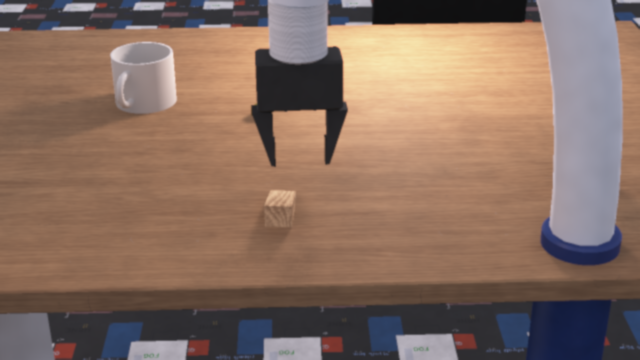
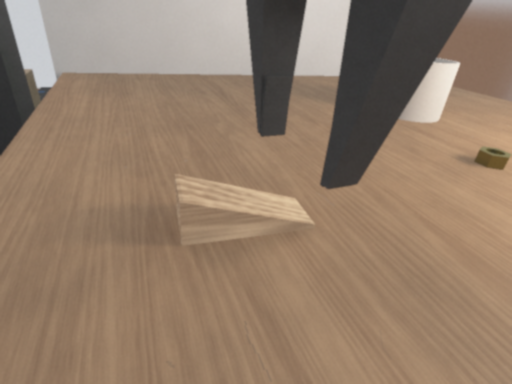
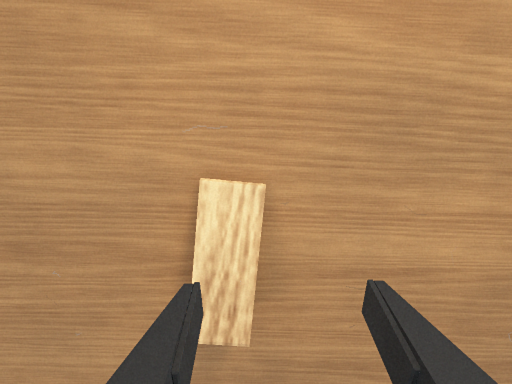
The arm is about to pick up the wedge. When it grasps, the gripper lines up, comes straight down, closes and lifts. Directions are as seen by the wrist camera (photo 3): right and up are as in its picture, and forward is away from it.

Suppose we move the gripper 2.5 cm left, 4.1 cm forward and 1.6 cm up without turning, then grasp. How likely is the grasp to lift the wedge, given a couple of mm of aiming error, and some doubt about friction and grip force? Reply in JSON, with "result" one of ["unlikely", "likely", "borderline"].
{"result": "borderline"}
